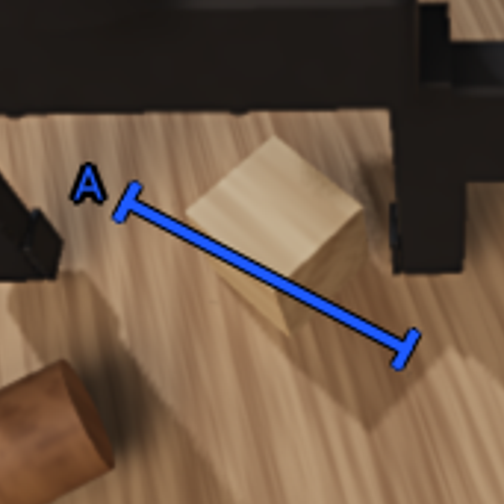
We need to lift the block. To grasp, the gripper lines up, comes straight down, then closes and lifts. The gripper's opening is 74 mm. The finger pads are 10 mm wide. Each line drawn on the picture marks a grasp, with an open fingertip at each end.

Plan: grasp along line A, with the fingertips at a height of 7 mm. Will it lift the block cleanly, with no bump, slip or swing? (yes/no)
yes
